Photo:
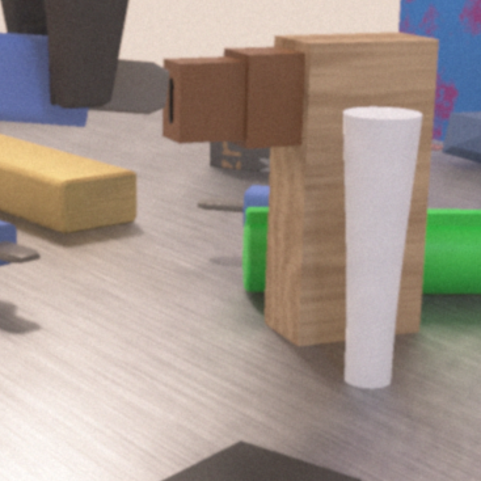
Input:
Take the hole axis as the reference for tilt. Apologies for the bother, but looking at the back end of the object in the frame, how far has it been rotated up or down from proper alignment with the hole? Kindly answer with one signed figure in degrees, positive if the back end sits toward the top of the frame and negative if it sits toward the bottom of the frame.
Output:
+7°
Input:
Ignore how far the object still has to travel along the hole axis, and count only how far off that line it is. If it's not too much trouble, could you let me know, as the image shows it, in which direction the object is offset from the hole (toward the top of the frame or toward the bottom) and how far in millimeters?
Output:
Toward the top of the frame, 2.7 mm
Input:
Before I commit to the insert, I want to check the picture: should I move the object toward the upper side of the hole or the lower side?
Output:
Move it toward the lower side in the picture.
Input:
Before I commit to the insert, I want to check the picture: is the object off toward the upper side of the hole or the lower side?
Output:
It's off toward the upper side in the picture.
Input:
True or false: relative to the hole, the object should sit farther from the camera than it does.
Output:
True
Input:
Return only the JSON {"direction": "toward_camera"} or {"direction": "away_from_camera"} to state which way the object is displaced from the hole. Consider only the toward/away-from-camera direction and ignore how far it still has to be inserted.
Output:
{"direction": "toward_camera"}
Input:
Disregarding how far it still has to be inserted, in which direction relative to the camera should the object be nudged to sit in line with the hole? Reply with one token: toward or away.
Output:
away
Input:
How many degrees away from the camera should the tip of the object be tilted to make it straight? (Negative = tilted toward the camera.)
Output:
7°
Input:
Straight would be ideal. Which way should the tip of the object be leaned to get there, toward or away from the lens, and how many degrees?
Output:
Away from the lens, 7°
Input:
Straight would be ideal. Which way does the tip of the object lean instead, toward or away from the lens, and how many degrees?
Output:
Toward the lens, 7°
